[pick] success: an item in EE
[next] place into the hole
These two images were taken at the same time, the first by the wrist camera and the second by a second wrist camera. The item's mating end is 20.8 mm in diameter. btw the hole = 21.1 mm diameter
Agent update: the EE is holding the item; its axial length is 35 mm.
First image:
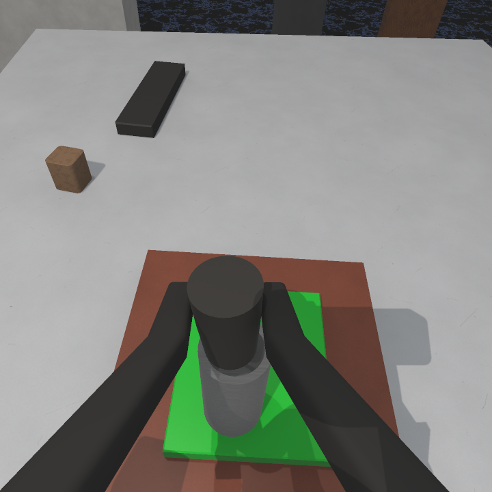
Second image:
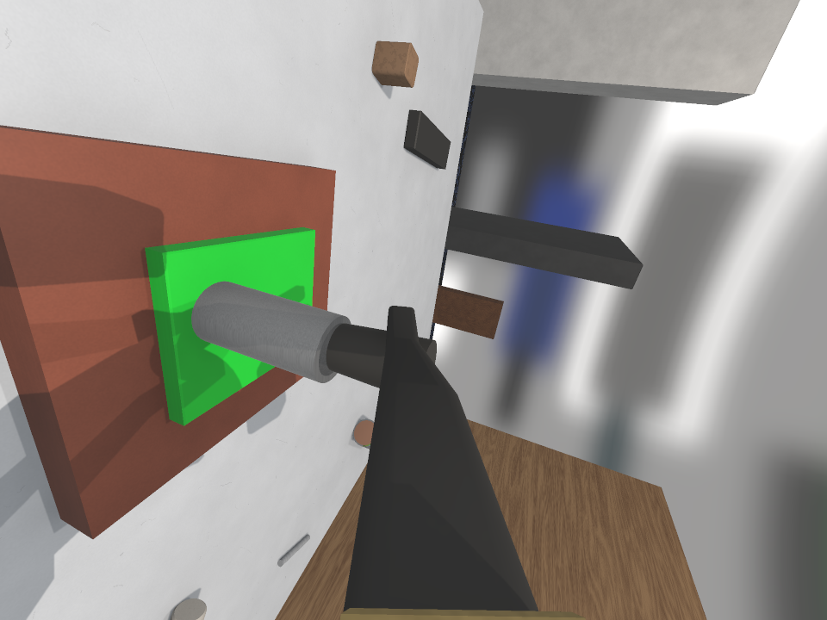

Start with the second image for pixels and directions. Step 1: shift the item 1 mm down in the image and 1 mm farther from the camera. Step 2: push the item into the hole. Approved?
Not yet. Tilt the item's rear end 3 degrees down in the image, pivoting on its leading end. Then make that move, and slide it straight in.
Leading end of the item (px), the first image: (230, 344)
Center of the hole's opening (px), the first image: (235, 347)
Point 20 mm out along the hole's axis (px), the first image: (236, 318)
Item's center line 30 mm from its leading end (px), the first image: (226, 295)
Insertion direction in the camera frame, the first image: [-0.04, 0.67, 0.74]
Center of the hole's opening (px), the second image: (334, 349)
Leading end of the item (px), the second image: (339, 347)
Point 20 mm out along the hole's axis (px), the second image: (381, 364)
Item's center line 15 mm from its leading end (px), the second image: (375, 356)
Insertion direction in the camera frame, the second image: [-0.93, -0.26, 0.26]
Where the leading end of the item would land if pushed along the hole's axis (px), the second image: (334, 345)
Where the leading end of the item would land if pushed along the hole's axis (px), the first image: (230, 347)
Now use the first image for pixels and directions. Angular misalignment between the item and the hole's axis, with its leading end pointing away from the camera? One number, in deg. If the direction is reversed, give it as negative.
0
